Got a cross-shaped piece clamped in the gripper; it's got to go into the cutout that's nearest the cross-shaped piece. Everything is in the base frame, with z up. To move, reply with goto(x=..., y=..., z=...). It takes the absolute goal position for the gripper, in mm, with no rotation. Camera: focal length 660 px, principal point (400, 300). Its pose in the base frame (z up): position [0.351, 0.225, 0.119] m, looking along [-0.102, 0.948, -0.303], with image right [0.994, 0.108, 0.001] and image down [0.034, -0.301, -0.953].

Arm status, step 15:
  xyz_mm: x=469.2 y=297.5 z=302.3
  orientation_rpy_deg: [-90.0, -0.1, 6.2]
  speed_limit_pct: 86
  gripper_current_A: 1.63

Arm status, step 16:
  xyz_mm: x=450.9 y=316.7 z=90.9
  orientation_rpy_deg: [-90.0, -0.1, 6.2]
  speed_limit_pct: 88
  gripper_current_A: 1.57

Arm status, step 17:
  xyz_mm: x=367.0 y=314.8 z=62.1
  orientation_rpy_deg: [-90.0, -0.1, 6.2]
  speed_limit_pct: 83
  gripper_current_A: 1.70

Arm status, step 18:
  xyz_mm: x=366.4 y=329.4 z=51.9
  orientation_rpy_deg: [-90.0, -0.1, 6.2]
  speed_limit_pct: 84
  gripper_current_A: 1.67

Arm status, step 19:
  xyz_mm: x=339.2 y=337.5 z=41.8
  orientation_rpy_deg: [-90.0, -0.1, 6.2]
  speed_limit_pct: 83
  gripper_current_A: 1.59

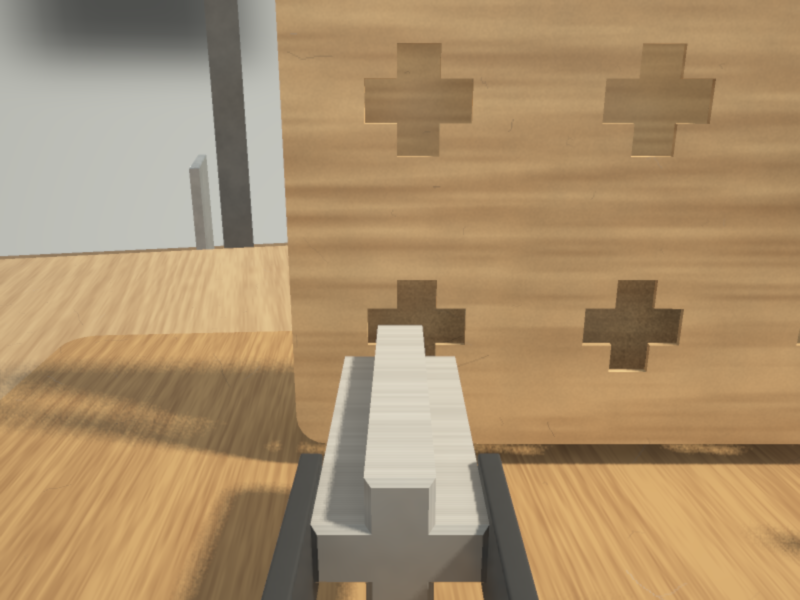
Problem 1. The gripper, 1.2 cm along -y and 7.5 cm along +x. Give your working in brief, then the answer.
Now at x=339.2 y=337.5 z=41.8
Move by x=75.0 y=-12.0 z=0.0
x: 339.2 + 75.0 = 414.2
y: 337.5 - 12.0 = 325.5
z: 41.8 + 0.0 = 41.8
Answer: goto(x=414.2, y=325.5, z=41.8)
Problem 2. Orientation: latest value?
[-90.0, -0.1, 6.2]
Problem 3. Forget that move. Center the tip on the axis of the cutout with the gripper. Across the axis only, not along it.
goto(x=344.2, y=338.0, z=47.4)
